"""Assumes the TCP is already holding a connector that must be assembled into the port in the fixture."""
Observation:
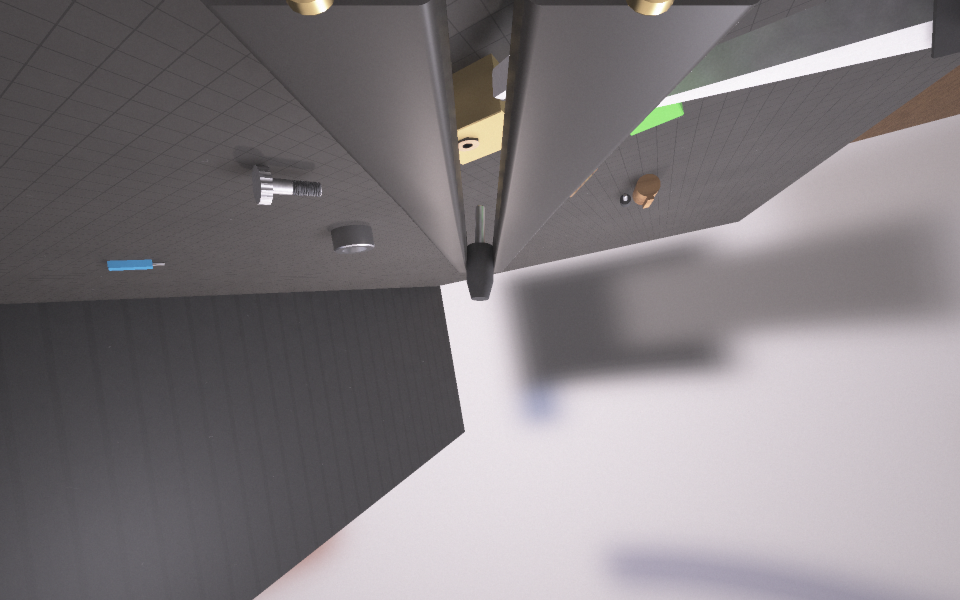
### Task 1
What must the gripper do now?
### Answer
Swing the connector's back end 9 deg right and 12 deg to the far side, pivoting on its leading end. Shift the connector 0.8 mm left and 2.2 mm to the near side. Then slide it straight in.
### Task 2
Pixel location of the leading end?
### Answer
[480, 206]
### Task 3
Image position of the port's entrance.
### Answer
[467, 145]
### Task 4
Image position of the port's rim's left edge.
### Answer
[462, 146]
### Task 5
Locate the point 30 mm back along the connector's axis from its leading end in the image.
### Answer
[480, 275]
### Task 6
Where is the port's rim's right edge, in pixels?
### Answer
[472, 144]
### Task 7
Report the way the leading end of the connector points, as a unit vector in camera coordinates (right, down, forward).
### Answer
[0.00, -0.97, 0.23]
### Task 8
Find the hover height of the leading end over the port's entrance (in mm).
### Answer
25.0 mm
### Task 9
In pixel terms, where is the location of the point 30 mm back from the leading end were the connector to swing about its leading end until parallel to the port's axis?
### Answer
[492, 277]
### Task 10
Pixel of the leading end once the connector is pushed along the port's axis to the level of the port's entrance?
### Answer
[469, 147]
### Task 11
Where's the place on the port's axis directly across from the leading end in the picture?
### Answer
[477, 205]
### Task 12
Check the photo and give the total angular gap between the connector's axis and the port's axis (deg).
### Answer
15 deg
